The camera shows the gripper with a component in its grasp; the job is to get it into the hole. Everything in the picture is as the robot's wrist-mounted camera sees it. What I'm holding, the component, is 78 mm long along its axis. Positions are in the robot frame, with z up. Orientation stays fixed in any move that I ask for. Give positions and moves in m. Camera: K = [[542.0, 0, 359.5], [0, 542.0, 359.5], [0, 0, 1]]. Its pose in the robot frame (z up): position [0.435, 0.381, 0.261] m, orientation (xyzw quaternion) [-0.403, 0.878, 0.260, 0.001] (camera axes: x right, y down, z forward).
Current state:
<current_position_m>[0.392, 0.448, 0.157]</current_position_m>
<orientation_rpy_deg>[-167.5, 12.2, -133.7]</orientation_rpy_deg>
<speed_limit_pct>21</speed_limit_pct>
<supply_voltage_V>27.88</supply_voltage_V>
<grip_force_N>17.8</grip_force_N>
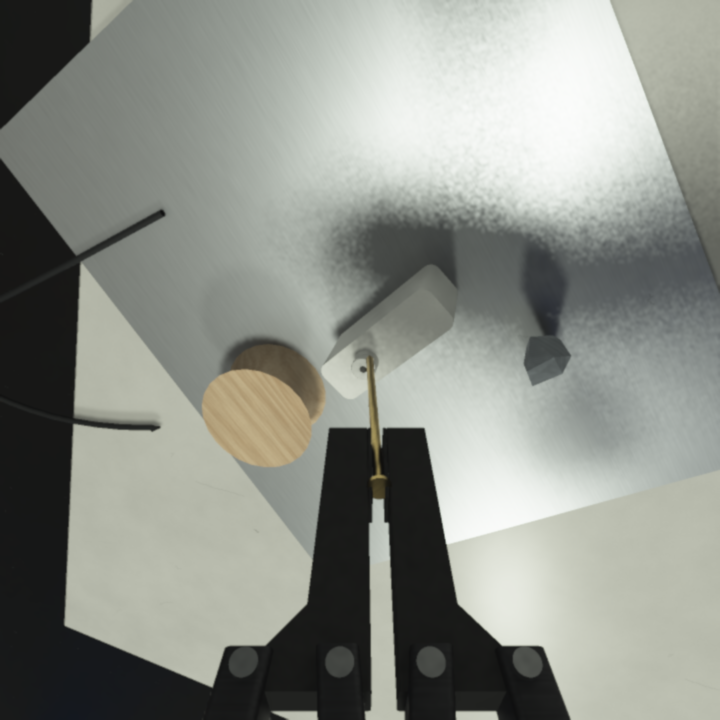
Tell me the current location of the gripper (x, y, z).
[0.392, 0.448, 0.157]

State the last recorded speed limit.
21%

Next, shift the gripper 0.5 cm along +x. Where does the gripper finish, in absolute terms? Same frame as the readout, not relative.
[0.397, 0.448, 0.157]
